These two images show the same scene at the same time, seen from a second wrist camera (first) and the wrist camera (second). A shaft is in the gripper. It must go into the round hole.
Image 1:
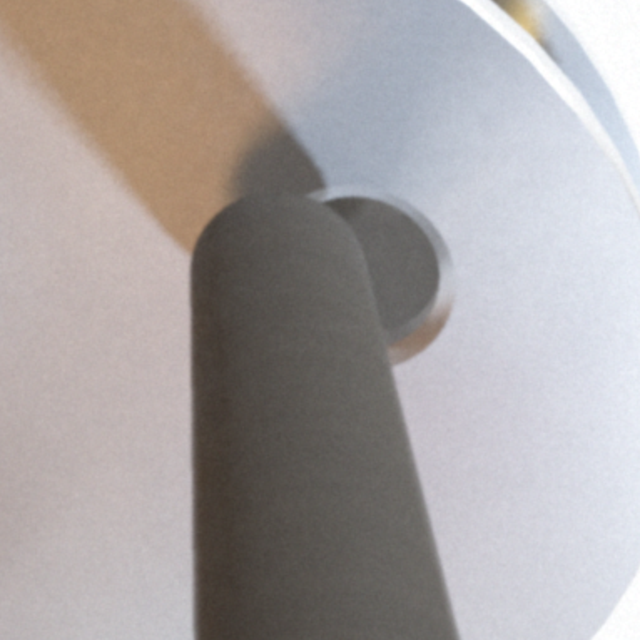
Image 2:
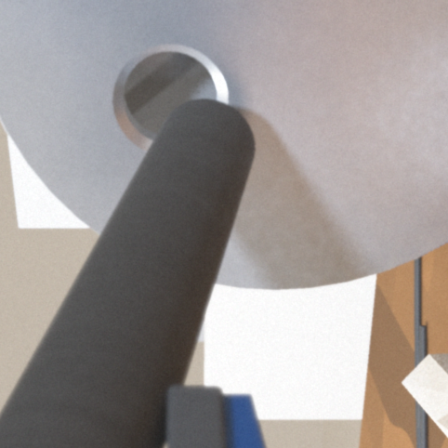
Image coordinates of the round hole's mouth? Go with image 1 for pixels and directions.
(356, 281)
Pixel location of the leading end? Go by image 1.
(278, 275)
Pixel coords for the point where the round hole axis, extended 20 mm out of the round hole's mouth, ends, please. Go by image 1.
(338, 356)
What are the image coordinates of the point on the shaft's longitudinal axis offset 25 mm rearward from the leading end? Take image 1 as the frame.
(291, 373)
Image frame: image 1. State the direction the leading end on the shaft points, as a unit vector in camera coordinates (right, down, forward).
[-0.19, -0.55, 0.81]
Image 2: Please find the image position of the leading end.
(206, 146)
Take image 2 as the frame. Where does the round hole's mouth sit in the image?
(170, 102)
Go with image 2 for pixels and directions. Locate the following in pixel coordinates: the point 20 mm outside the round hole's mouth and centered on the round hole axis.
(169, 139)
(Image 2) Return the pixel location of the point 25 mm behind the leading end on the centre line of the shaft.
(182, 202)
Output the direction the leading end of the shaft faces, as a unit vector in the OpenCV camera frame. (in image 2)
[0.19, -0.57, 0.80]
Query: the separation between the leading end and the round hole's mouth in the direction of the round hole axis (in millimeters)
10.4
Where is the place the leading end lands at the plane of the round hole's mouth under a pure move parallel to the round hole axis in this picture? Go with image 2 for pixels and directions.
(205, 126)
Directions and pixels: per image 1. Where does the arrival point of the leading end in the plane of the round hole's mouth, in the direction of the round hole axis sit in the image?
(291, 239)
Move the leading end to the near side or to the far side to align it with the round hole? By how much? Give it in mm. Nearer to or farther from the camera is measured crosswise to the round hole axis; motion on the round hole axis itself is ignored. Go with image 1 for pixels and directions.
2.5 mm to the far side
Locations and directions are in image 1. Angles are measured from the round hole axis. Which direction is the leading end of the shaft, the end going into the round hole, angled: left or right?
left
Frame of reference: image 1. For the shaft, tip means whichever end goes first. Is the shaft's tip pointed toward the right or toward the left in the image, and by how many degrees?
Toward the left, 10°
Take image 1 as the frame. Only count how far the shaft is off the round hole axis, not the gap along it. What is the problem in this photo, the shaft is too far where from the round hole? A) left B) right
A
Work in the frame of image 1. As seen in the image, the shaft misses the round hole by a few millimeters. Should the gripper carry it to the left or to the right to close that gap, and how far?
To the right, 8.6 mm
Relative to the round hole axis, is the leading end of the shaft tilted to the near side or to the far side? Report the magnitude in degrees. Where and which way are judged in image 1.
4 degrees to the far side
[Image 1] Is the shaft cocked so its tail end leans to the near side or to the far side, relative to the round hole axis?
near side
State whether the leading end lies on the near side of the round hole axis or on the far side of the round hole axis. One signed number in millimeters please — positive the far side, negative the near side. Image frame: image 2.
5.3
